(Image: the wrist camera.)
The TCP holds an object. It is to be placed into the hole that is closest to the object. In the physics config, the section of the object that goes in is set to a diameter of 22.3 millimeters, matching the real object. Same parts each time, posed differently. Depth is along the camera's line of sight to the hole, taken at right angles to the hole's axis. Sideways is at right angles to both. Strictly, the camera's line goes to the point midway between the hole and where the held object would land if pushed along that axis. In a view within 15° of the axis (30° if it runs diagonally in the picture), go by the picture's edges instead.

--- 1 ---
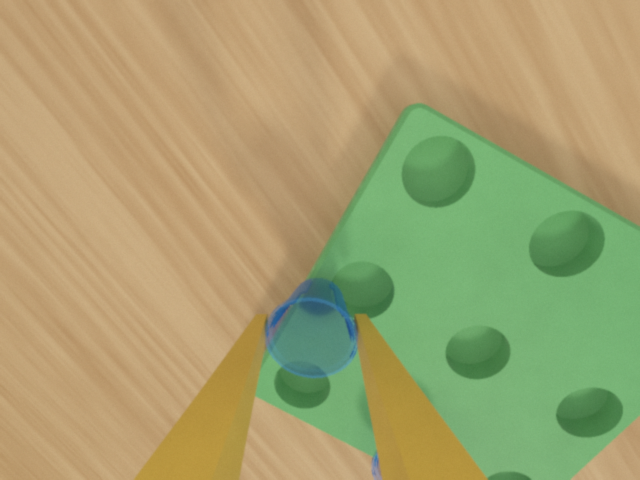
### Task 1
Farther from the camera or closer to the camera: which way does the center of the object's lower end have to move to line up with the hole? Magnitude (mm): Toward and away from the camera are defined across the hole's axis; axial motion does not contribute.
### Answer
closer, 6.7 mm

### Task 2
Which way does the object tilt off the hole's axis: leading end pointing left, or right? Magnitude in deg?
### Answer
left, 1.7°

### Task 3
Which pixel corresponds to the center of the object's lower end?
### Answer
[318, 300]

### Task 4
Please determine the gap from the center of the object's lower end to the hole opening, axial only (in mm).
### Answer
2.3 mm

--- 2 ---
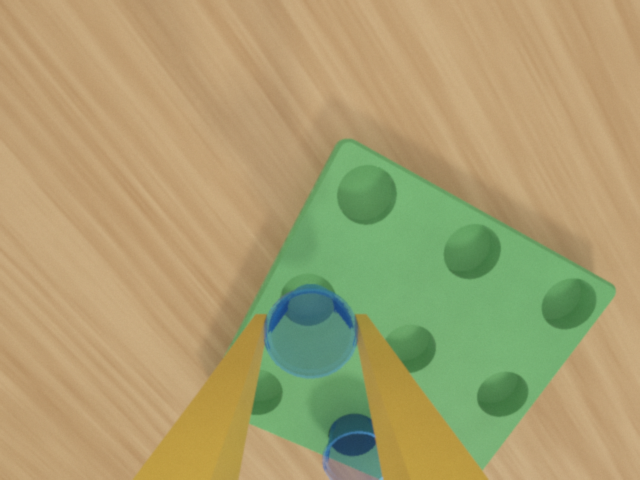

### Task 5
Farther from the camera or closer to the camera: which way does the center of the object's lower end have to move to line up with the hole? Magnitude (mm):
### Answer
farther, 4.6 mm

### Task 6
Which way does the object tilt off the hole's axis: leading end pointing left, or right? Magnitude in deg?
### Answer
0.0°

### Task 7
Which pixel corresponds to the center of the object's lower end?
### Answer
[311, 308]

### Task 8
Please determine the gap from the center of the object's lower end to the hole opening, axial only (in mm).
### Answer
19.5 mm

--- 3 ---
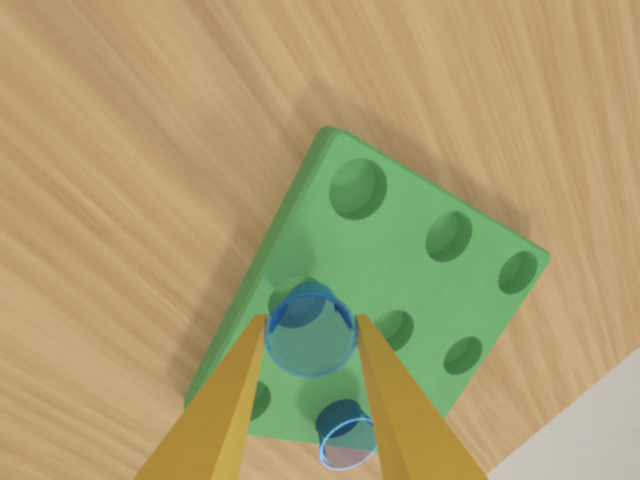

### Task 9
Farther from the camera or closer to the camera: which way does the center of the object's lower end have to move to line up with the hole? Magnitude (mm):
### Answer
farther, 2.0 mm

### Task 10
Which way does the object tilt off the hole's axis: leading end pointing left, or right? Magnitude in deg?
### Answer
right, 12.5°

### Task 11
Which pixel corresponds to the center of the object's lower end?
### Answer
[311, 304]

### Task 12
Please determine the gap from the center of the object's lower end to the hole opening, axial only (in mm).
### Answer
9.3 mm

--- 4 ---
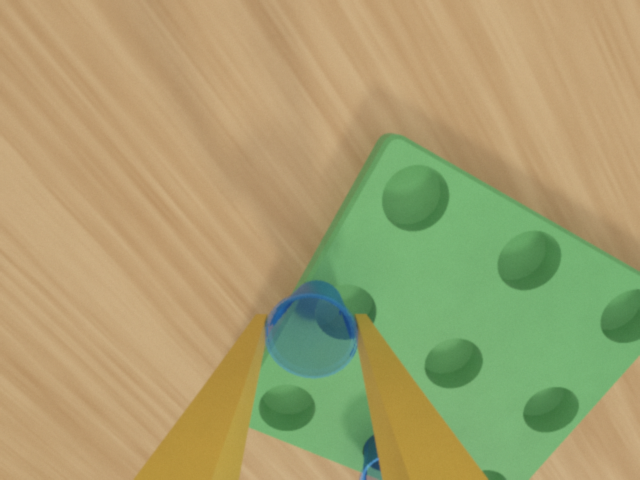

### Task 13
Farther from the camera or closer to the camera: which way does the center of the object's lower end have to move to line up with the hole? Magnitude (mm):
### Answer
farther, 6.7 mm

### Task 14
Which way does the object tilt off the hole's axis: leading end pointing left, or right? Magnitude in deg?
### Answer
right, 5.3°

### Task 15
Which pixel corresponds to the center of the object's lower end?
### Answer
[317, 303]

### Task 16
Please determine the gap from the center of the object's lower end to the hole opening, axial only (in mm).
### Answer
1.3 mm

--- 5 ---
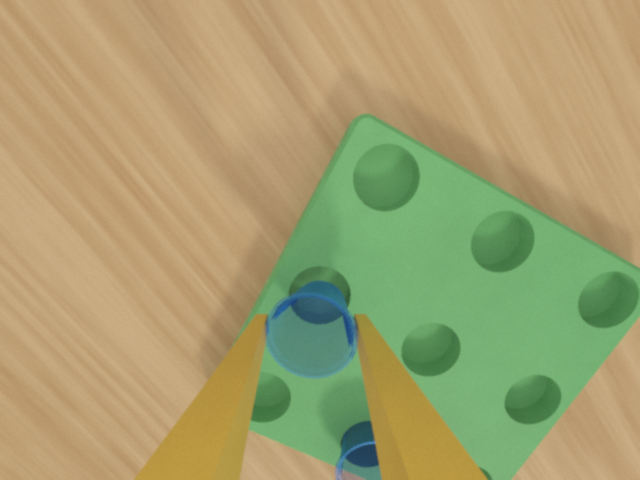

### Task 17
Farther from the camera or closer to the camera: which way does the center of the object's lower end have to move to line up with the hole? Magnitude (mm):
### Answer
closer, 3.0 mm

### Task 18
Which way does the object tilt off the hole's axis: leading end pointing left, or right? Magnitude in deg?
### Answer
right, 8.5°

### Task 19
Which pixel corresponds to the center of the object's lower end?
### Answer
[320, 304]

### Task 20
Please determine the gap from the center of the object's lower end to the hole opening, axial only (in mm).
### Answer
2.1 mm
